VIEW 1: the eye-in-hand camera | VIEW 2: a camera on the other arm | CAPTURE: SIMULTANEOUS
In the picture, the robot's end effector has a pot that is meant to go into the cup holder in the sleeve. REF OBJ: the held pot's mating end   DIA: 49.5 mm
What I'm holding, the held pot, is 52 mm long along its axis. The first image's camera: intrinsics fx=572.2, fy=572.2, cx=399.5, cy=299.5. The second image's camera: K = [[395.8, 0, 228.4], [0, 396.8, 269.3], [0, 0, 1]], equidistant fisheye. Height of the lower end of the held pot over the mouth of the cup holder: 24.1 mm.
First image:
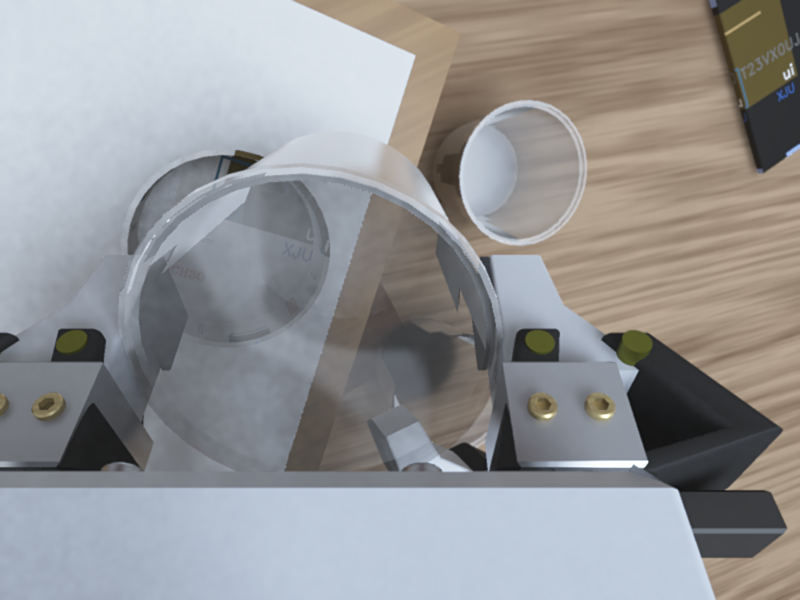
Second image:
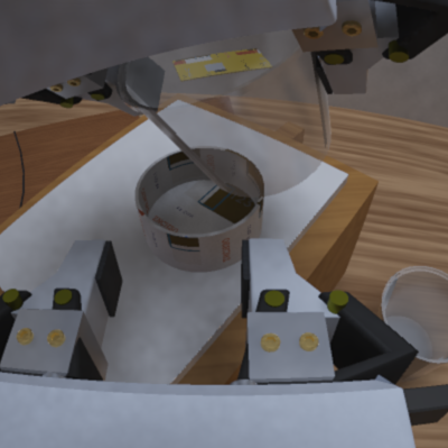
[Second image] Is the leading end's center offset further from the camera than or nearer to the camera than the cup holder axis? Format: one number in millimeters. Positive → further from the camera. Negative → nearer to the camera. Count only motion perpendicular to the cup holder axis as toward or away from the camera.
-2
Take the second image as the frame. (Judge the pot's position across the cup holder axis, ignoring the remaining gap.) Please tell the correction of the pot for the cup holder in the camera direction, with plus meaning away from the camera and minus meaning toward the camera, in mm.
+2 mm
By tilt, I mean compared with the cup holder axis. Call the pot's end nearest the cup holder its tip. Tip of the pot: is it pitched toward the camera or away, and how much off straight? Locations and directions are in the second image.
Away, 9°
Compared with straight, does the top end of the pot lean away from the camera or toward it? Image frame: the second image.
toward
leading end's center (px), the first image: x=340, y=233
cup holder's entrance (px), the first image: x=231, y=252
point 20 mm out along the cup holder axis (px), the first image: x=232, y=265
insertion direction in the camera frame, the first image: [-0.29, -0.24, 0.93]
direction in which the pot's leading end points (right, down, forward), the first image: [0.00, -0.49, 0.87]
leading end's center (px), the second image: x=265, y=142
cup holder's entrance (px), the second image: x=198, y=186
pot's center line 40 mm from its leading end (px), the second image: x=225, y=61
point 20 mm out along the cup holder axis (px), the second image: x=195, y=149
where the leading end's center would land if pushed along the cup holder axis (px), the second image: x=263, y=187
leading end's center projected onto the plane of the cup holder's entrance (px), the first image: x=323, y=222
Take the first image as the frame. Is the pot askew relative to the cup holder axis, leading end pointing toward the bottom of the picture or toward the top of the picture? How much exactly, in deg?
up, 15°
